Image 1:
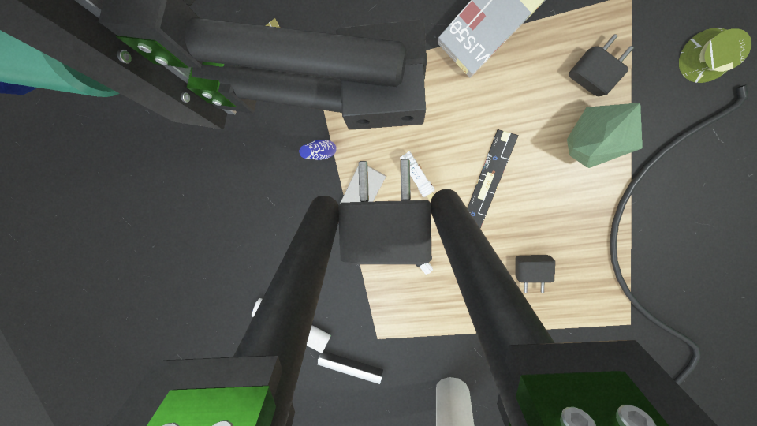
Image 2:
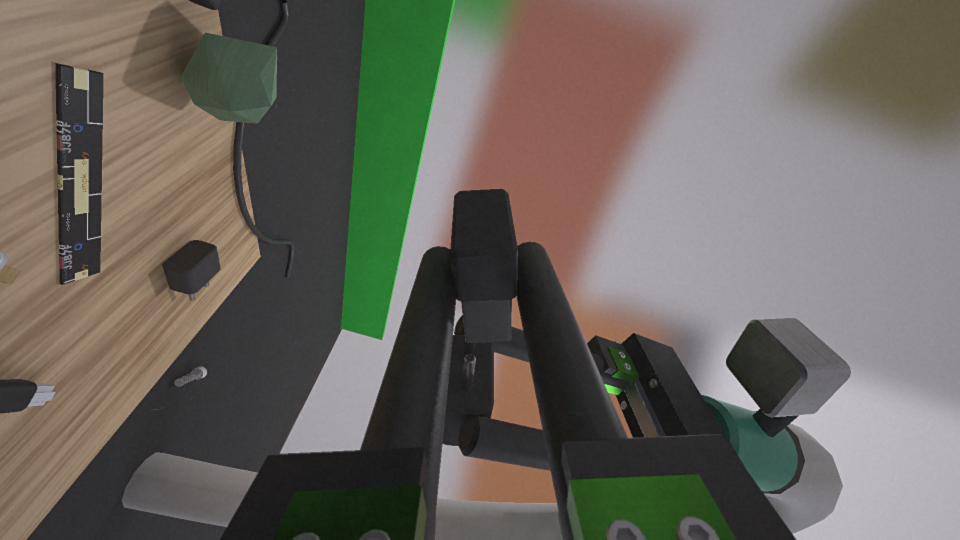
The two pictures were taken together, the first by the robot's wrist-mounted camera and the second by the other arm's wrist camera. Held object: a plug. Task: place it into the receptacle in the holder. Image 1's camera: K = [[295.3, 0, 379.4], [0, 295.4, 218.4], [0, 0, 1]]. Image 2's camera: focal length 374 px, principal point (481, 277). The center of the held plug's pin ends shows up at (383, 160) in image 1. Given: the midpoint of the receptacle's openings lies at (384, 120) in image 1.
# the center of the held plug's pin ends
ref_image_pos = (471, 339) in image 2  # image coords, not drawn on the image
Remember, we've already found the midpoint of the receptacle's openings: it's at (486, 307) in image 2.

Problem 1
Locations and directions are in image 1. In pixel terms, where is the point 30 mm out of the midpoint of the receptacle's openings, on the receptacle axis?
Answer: (388, 189)
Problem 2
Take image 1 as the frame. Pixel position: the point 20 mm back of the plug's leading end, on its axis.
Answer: (385, 204)
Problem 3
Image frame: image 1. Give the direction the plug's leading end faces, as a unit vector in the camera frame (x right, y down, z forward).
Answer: [-0.03, -1.00, -0.06]
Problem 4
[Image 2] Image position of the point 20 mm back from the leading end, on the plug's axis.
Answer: (467, 371)
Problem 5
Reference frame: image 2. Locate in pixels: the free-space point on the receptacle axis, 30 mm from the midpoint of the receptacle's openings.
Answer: (489, 358)
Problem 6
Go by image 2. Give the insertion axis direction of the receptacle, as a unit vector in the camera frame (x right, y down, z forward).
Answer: [-0.04, -0.77, -0.64]
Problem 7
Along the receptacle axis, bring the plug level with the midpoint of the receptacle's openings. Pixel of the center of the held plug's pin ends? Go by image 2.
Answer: (468, 311)
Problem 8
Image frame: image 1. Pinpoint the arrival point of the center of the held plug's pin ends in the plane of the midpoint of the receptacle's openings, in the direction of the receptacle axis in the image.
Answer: (382, 126)
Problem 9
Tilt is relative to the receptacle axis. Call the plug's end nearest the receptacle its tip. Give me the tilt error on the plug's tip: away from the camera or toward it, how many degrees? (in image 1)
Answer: Toward the camera, 8.5°
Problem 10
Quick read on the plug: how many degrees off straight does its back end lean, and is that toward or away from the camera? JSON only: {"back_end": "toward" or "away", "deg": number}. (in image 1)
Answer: {"back_end": "away", "deg": 8.5}
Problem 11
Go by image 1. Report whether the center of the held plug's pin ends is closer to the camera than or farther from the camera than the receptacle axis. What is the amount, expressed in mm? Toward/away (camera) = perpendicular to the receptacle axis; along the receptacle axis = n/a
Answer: 6.7 mm farther
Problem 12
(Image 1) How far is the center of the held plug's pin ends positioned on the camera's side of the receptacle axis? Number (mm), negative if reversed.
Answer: -6.7
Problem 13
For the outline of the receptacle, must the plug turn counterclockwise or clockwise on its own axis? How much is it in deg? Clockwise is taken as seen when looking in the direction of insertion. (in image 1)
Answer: 2.8 deg clockwise
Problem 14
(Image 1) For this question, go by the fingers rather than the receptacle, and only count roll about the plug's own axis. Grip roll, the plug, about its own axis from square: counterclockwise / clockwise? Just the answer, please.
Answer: counterclockwise
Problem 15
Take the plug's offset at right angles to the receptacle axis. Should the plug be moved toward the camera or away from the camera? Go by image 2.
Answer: away from the camera
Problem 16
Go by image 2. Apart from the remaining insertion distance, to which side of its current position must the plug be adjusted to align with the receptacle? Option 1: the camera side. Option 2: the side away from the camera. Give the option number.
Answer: 2
